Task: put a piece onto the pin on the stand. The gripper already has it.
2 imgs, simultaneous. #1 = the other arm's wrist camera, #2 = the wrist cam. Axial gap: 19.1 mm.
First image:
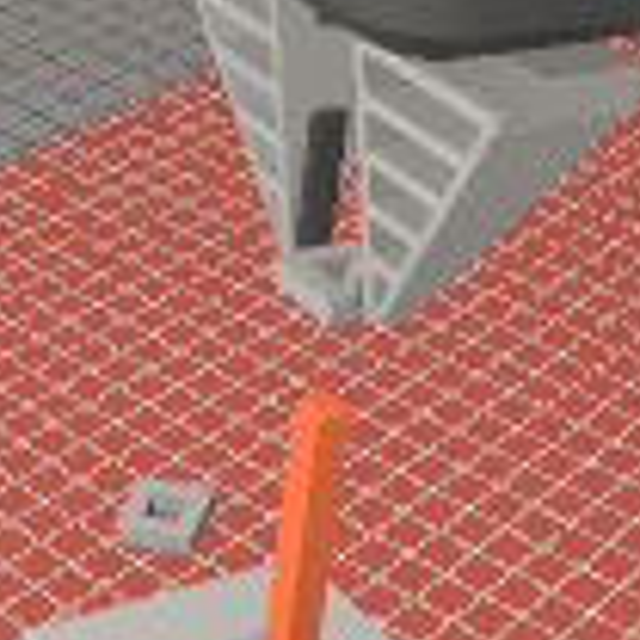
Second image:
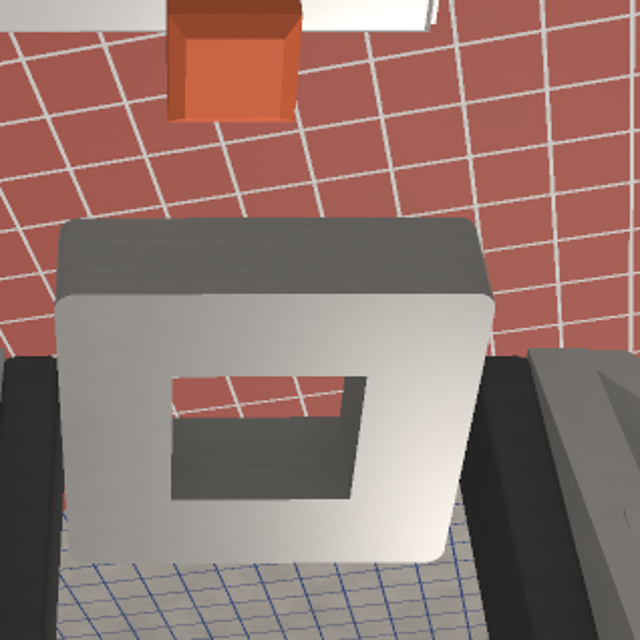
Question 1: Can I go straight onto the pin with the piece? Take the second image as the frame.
Yes. It's lined up and straight, so guide it straight on.
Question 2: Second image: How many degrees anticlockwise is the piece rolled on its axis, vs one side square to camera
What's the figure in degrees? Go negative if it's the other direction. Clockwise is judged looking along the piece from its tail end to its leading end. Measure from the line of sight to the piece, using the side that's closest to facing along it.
-6
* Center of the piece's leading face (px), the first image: [340, 295]
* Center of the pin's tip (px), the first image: [324, 401]
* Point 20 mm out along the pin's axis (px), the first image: [340, 289]
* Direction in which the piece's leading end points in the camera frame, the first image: [-0.15, 0.92, 0.35]
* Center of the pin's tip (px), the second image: [233, 79]
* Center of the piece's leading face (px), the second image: [258, 358]
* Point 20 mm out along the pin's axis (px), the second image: [254, 373]
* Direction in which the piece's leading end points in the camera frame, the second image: [-0.01, -0.67, 0.74]
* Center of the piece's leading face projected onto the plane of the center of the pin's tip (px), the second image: [237, 80]
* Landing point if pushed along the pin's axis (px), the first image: [325, 402]
